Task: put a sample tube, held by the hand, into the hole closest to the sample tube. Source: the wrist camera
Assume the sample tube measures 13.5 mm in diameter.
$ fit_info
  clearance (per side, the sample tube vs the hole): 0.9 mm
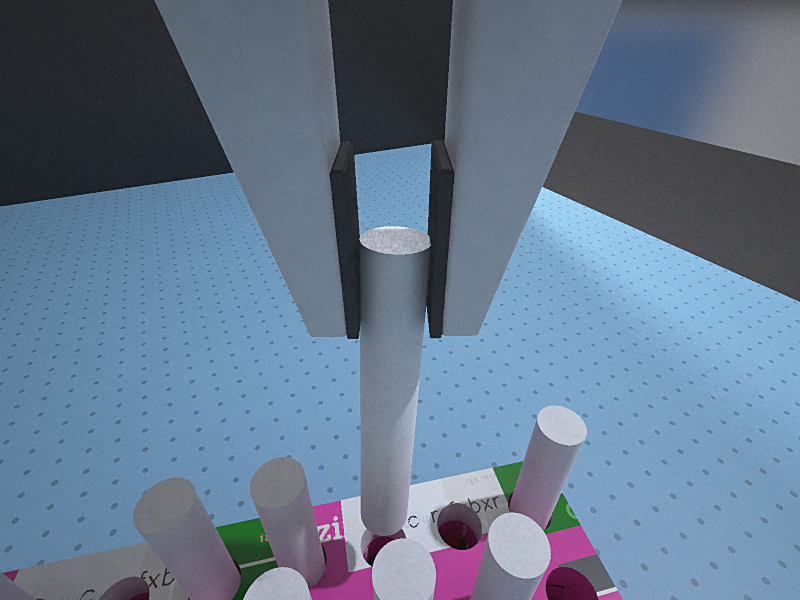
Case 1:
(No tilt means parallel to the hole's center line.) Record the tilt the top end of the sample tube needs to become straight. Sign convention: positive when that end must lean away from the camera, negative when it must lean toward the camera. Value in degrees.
-5°

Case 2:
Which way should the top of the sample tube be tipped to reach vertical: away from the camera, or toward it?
toward

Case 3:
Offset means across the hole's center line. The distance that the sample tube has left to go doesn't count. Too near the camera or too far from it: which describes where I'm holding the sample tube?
Too near the camera.

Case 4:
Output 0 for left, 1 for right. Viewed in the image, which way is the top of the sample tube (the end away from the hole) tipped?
1

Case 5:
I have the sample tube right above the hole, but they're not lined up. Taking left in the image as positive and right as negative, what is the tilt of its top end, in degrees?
-3°
